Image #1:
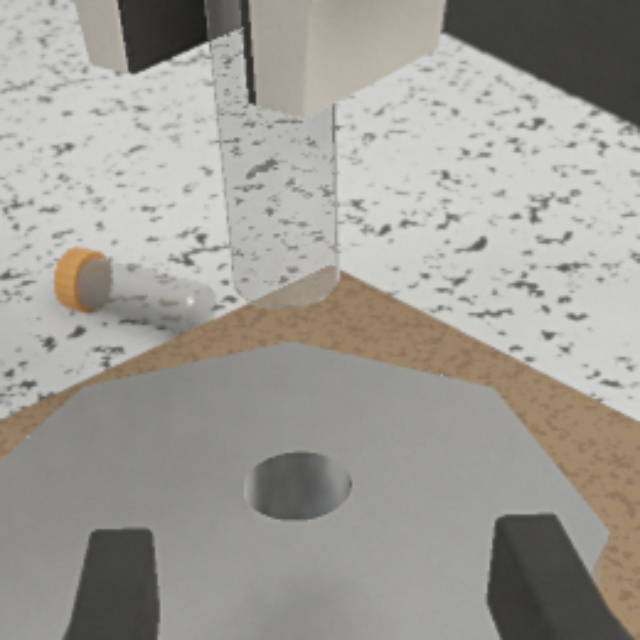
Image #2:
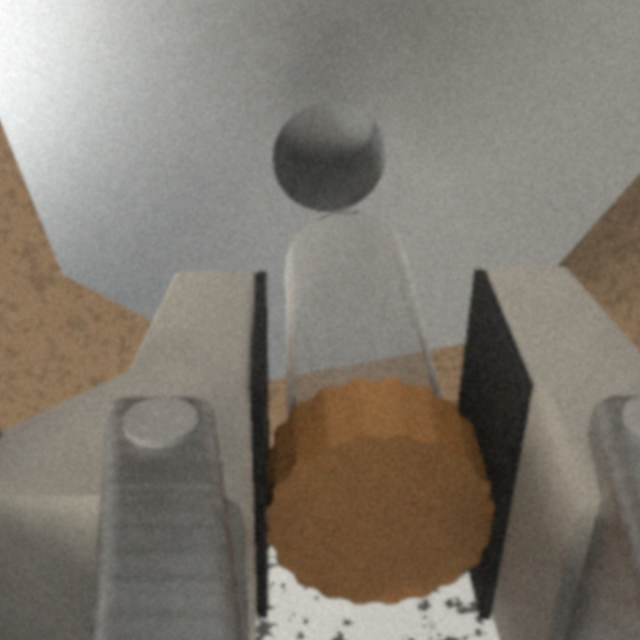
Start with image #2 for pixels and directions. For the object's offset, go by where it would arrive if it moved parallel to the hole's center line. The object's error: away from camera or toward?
Away from the camera.

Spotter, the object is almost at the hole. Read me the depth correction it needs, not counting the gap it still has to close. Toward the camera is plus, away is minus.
+1.0 mm
